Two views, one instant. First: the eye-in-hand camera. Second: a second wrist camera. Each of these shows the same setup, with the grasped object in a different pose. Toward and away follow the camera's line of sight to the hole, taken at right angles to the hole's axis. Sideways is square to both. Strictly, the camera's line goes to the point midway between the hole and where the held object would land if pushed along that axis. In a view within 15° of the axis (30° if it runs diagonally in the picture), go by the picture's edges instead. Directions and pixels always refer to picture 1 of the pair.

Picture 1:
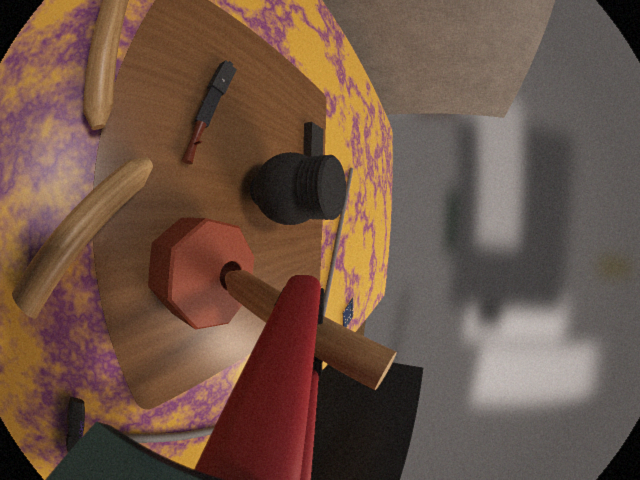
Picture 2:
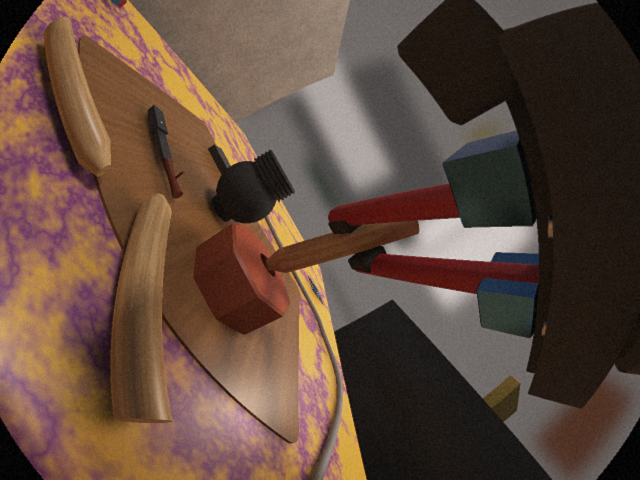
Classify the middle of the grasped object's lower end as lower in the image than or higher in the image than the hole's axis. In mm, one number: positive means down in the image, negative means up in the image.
0.9

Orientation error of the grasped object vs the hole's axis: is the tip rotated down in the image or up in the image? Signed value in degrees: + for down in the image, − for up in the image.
-13

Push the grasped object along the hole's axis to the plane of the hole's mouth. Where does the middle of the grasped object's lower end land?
(229, 276)

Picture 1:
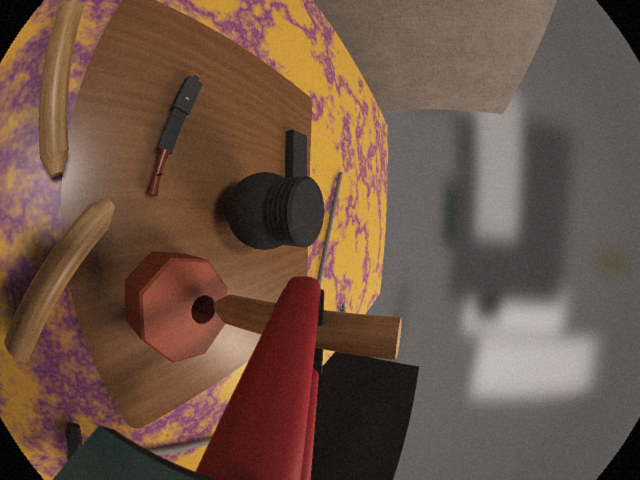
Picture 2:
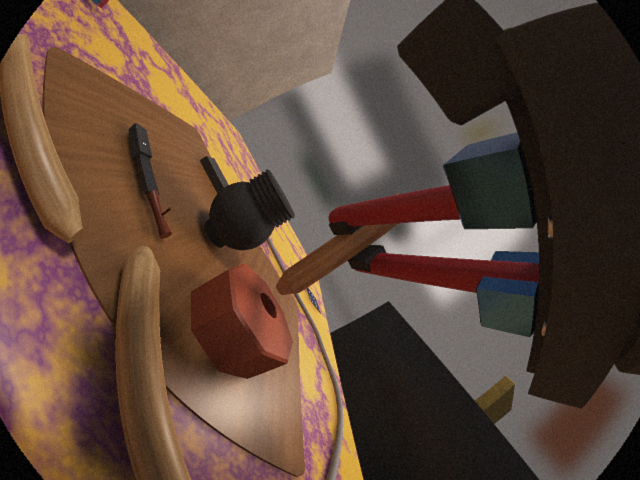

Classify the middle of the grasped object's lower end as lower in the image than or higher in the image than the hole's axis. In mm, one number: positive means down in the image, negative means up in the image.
-6.0

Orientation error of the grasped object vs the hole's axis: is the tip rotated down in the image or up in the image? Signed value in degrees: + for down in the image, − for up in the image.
5

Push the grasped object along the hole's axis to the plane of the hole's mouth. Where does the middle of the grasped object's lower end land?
(208, 301)
